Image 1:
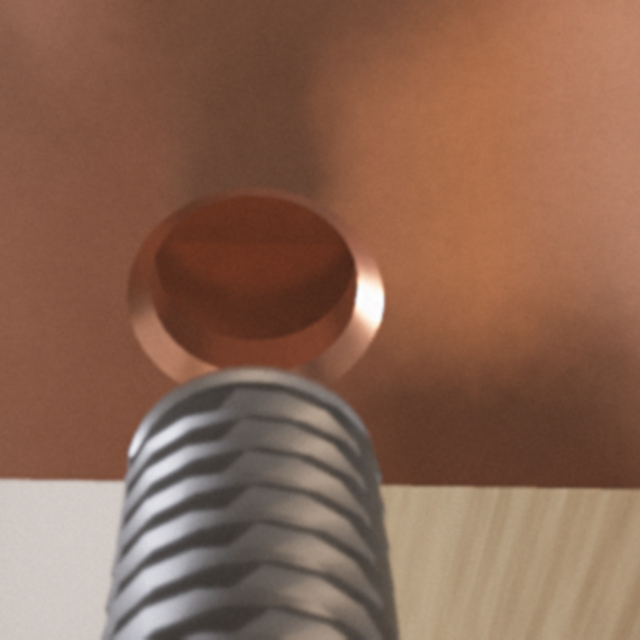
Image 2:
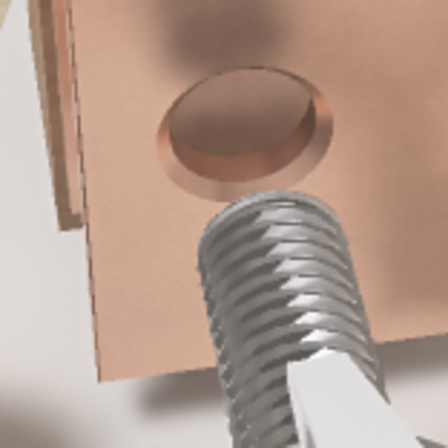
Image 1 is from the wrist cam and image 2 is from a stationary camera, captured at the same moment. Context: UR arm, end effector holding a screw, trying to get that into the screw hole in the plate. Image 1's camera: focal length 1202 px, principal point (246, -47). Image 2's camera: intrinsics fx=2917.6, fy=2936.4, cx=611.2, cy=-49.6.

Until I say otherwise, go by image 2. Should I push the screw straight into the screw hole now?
Yes. It's lined up and straight, so slide it straight in.

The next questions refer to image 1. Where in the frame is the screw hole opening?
(254, 299)

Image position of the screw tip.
(252, 462)

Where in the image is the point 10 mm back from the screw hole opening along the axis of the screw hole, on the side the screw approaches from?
(253, 368)

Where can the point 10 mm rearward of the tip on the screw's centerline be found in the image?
(251, 565)

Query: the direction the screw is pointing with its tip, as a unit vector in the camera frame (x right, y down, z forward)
[0.01, -0.33, 0.94]

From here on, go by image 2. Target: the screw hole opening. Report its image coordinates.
(245, 136)

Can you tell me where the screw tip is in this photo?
(269, 242)

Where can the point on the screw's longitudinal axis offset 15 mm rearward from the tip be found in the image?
(288, 322)

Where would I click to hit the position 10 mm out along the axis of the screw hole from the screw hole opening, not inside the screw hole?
(256, 185)

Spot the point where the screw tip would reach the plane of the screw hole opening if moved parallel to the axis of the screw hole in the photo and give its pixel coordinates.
(245, 136)

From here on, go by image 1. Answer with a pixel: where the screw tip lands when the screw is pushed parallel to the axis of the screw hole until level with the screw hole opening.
(254, 299)

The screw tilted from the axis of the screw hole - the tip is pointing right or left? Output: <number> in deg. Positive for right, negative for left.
0
